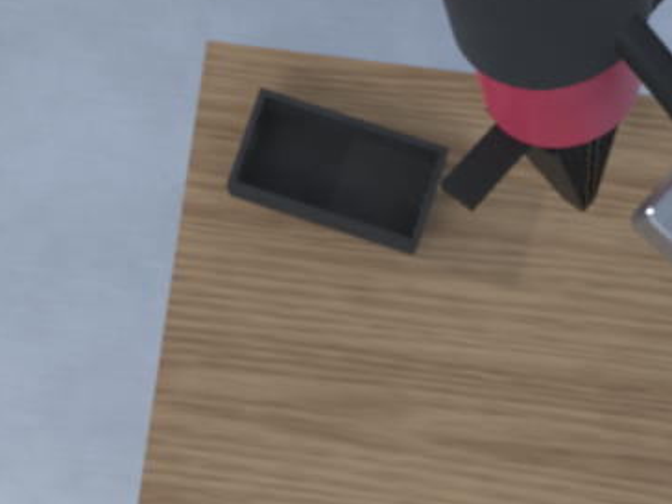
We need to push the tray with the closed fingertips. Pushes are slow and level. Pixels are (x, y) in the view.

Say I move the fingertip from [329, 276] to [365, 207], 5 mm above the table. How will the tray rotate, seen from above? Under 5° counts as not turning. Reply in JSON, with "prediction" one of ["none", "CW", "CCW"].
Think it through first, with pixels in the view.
In the view, it goes mostly up.
The center of mass is at [337, 174].
The push's line passes right of the center of mass.
Pushing up, right of the center of mass, turns it counterclockwise.
Answer: {"prediction": "CCW"}
